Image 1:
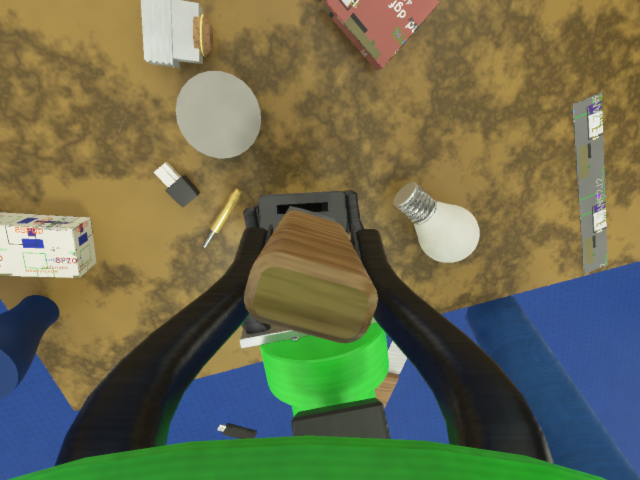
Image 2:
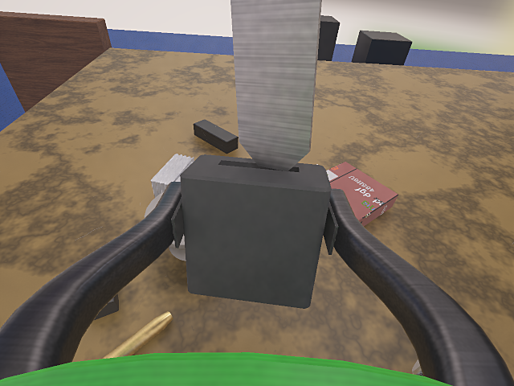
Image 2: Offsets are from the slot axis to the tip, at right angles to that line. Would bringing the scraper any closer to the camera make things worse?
Yes

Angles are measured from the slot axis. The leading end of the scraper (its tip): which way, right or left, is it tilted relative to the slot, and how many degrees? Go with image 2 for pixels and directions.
Right, 4°

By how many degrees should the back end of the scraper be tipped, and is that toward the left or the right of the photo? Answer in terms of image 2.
4°, toward the right.

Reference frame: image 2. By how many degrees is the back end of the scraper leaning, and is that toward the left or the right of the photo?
4°, toward the left.

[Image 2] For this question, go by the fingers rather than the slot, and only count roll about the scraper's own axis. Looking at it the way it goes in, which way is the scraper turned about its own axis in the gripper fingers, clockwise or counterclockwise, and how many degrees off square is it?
16° clockwise

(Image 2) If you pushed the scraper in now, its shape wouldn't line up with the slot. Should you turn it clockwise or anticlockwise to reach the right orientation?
Turn it anticlockwise.

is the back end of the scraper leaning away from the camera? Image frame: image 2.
no

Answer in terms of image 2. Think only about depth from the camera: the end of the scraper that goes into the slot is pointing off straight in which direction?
Away from the camera

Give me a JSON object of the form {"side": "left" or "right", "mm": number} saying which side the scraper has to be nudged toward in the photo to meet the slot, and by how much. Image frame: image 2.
{"side": "left", "mm": 5}

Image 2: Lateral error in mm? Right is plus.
5 mm

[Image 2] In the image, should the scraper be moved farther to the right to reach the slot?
No
